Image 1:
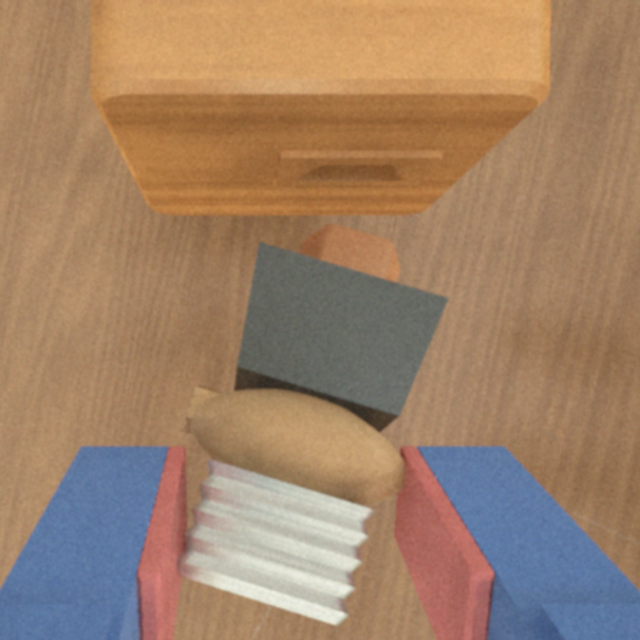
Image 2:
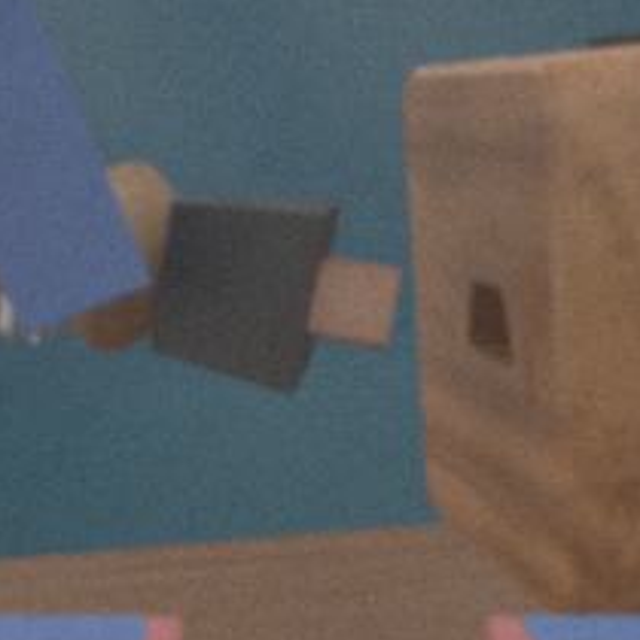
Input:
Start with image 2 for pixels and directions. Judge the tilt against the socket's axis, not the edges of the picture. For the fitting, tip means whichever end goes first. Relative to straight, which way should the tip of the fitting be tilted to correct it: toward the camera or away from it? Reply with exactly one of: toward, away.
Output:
away
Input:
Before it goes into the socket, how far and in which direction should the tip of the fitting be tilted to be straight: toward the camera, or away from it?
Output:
15° away from the camera
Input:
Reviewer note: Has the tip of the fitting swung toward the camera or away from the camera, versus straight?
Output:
The tip has swung 15° toward the camera.
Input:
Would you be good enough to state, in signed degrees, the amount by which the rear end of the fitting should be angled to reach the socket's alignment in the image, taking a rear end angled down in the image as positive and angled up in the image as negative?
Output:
+18°
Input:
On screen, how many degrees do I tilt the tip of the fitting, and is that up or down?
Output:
18°, up
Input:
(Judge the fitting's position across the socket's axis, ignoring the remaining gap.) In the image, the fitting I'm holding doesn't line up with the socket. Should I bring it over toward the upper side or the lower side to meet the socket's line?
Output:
lower
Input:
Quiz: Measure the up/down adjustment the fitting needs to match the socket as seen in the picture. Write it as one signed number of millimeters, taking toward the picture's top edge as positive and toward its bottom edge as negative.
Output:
-2.9 mm
